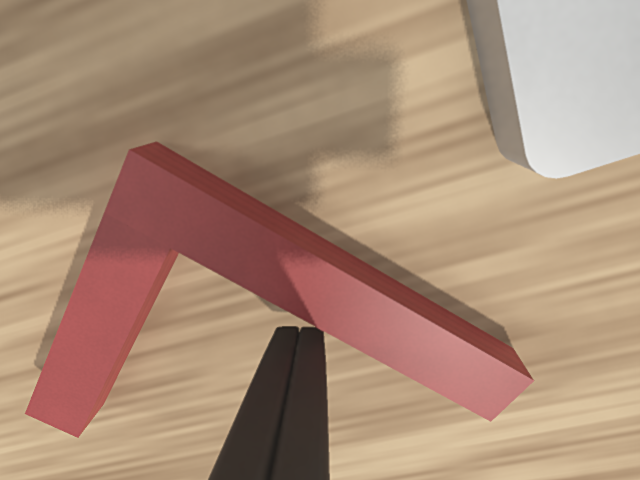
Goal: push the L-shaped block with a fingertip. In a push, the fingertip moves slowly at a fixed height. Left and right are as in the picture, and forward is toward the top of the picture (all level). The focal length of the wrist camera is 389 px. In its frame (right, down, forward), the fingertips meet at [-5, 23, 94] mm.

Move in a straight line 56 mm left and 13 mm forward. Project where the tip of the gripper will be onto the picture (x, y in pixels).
[63, 278]

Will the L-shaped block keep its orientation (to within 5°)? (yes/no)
yes
